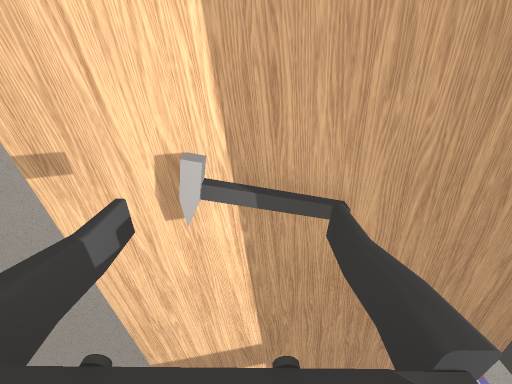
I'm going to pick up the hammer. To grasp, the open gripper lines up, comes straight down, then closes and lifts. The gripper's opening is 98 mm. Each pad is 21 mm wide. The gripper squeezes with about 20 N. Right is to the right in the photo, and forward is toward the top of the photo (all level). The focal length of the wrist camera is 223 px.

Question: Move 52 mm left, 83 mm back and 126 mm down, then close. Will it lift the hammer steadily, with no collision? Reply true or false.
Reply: true

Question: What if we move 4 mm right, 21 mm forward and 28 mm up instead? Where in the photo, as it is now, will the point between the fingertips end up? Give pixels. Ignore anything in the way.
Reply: (231, 217)

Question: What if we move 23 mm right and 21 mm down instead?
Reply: (274, 197)
